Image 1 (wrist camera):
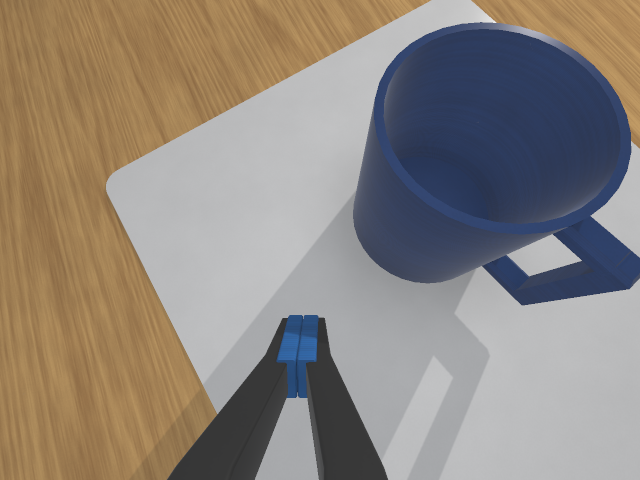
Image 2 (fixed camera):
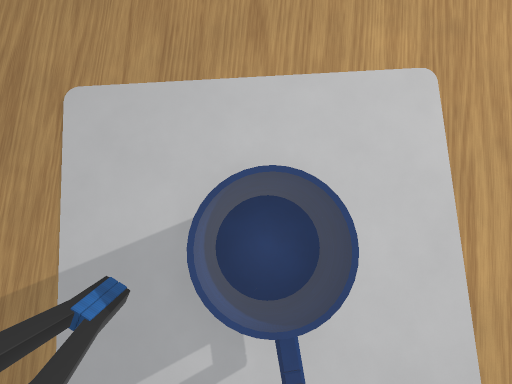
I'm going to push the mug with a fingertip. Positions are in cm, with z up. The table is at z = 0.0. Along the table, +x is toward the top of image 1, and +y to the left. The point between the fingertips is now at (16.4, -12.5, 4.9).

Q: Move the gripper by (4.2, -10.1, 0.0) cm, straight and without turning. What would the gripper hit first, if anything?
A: The mug
